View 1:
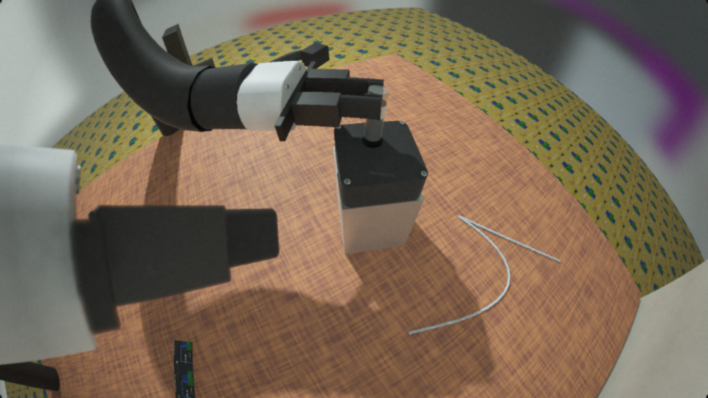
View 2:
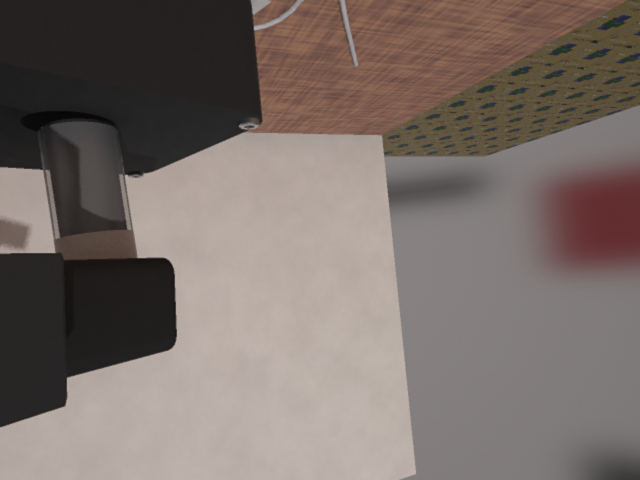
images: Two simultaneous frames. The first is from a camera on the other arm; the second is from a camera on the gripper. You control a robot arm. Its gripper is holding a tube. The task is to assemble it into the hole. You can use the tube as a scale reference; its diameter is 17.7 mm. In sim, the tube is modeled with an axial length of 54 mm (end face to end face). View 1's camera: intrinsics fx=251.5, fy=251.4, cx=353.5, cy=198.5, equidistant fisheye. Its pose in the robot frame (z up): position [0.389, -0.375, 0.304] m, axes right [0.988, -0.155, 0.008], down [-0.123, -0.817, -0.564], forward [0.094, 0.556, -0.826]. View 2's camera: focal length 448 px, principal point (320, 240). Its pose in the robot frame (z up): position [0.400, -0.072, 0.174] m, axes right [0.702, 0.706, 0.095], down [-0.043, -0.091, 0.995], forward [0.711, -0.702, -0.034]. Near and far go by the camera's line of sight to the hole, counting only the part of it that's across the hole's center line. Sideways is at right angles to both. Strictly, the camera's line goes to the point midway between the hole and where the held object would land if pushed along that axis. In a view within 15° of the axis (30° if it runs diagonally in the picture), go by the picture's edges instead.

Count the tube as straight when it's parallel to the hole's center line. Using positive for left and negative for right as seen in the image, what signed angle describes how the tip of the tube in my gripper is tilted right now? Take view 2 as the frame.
4°
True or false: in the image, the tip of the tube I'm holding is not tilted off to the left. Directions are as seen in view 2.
False
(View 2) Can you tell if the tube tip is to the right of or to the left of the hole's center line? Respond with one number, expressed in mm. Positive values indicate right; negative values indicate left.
1.9
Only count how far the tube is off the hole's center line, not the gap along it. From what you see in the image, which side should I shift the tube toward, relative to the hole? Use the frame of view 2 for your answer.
The left
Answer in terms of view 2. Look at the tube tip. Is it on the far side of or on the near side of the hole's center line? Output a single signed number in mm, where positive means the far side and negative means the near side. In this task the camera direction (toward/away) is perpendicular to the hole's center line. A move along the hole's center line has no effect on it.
-3.6
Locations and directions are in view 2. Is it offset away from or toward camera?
Toward
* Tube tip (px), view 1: (372, 136)
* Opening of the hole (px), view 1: (372, 140)
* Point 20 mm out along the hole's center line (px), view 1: (373, 125)
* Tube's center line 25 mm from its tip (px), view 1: (375, 116)
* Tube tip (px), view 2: (78, 129)
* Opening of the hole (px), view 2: (69, 124)
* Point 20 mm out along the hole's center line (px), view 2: (75, 203)
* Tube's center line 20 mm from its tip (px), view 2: (90, 208)
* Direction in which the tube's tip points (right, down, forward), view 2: [-0.16, -0.99, 0.02]
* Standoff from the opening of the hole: 2.1 mm
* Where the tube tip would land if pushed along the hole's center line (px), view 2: (77, 120)
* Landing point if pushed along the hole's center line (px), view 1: (372, 138)
